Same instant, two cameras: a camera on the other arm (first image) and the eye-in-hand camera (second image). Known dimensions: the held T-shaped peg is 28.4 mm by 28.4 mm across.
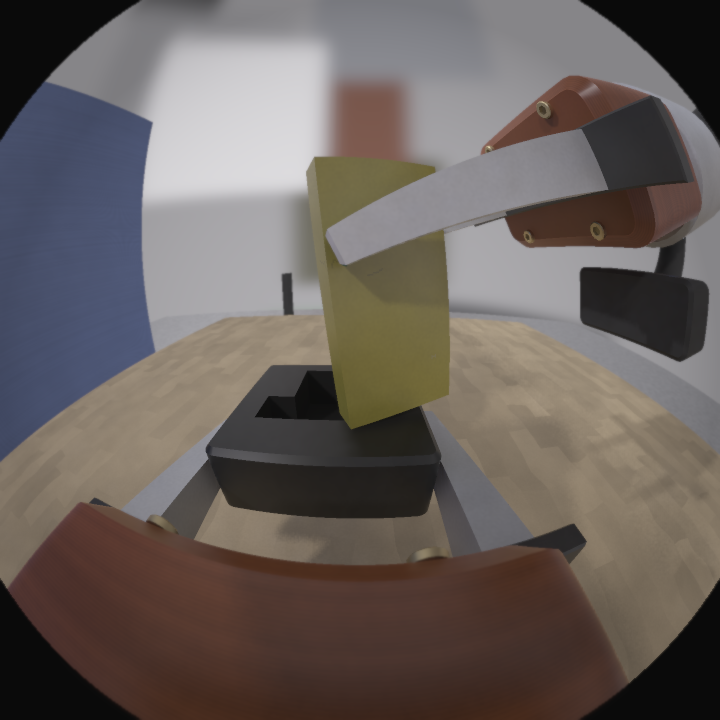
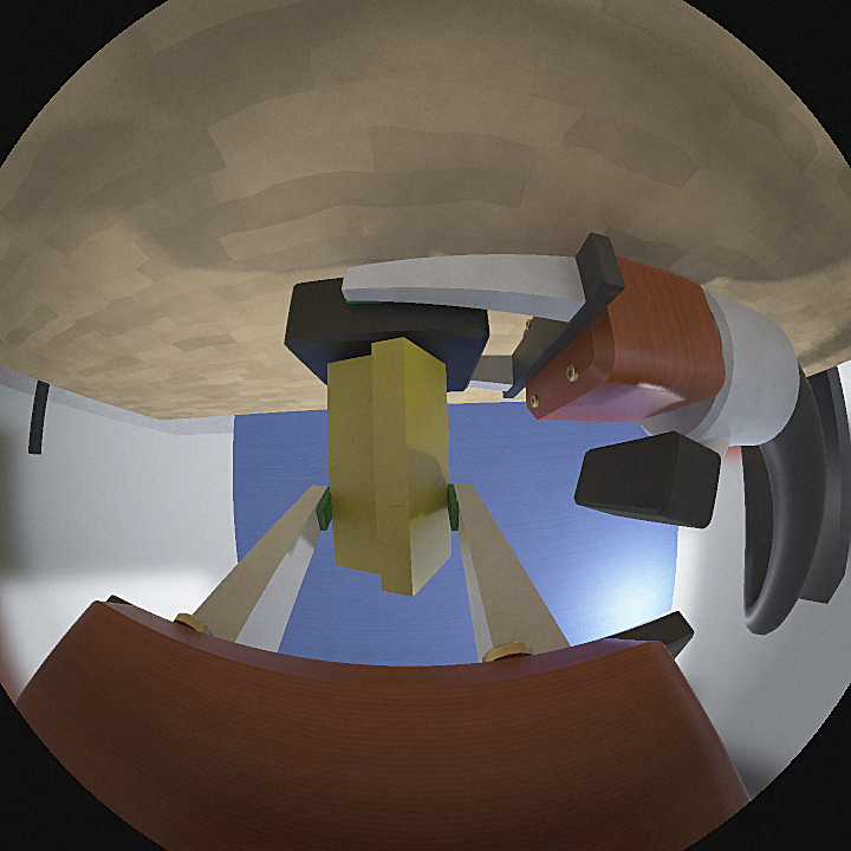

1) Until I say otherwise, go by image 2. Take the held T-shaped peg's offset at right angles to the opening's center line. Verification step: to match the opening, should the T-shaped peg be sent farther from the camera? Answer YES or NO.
YES
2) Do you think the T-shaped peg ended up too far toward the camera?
Yes
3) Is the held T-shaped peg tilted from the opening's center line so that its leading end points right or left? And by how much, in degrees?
Left, 1.5°
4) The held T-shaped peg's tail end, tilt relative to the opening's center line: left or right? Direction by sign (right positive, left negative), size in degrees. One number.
1.5
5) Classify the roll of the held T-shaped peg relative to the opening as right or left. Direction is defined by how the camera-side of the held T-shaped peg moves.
Left
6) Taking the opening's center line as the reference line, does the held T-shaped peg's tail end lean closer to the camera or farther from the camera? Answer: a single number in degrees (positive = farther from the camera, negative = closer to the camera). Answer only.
6.4
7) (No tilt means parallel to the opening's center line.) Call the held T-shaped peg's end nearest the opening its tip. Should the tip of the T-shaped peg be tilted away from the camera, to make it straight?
Yes
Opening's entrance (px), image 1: [323, 390]
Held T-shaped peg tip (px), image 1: [379, 389]
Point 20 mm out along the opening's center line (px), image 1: [319, 325]
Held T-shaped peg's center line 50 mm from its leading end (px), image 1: [359, 209]
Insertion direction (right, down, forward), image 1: [0.00, 0.94, 0.34]
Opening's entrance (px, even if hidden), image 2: [381, 374]
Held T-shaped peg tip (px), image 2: [380, 360]
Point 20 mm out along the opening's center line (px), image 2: [381, 434]
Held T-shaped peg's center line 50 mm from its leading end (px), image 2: [386, 539]
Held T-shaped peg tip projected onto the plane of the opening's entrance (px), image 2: [380, 355]
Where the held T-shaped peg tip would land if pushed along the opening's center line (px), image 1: [379, 394]
